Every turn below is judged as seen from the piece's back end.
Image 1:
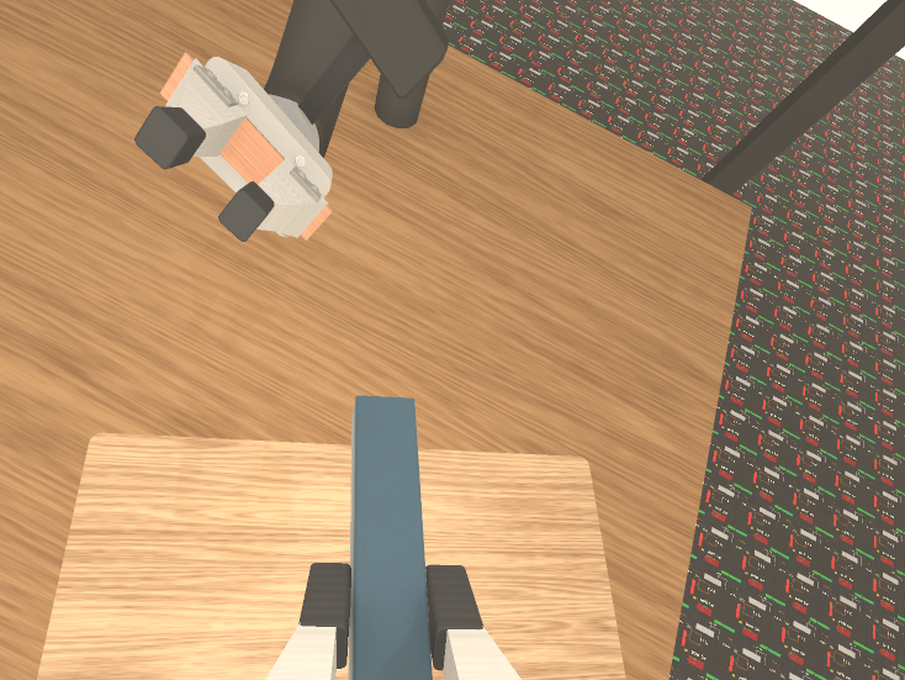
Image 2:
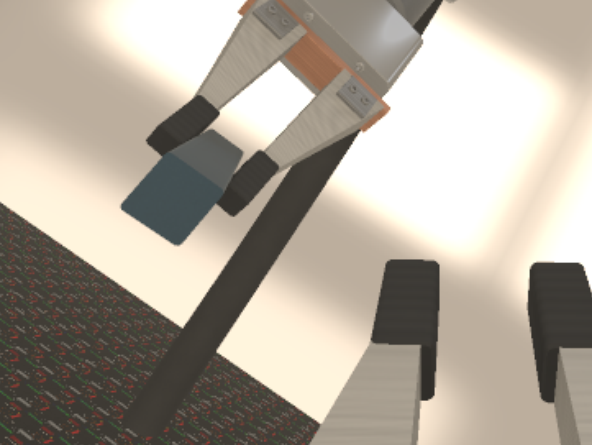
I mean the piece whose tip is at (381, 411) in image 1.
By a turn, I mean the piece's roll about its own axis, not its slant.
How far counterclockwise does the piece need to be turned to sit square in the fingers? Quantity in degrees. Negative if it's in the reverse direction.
5
